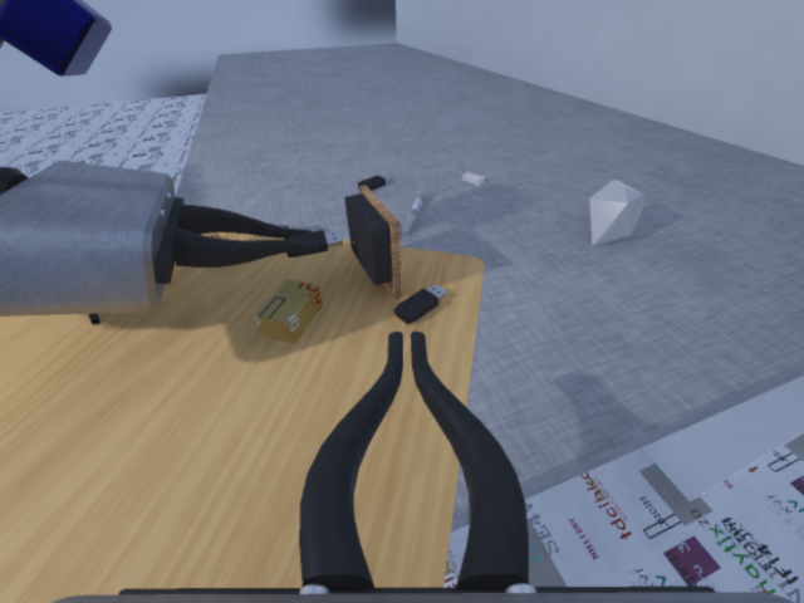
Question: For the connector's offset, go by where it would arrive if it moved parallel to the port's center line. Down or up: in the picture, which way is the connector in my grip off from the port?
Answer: up
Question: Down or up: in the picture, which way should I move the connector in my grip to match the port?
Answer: down
